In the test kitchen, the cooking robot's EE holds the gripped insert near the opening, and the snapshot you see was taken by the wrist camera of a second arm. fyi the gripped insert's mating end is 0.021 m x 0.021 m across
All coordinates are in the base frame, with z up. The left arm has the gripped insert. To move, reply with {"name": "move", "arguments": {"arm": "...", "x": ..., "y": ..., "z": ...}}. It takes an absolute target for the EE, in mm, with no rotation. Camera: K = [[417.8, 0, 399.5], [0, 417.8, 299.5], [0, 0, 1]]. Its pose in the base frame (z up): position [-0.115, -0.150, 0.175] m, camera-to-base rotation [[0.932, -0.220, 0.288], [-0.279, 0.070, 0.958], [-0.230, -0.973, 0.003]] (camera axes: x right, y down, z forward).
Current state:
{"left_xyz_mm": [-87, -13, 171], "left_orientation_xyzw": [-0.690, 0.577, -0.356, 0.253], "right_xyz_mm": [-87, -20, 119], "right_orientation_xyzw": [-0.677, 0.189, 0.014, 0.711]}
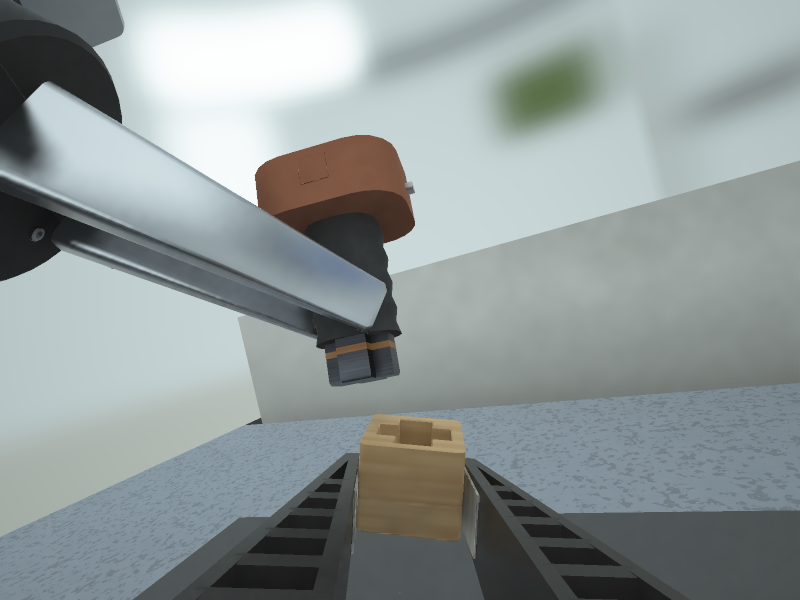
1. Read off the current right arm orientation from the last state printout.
[-0.677, 0.189, 0.014, 0.711]
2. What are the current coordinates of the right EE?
[-87, -20, 119]
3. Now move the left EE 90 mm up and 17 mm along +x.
{"name": "move", "arguments": {"arm": "left", "x": -70, "y": -13, "z": 261}}
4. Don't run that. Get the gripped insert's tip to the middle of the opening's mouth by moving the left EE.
{"name": "move", "arguments": {"arm": "left", "x": -78, "y": -24, "z": 154}}
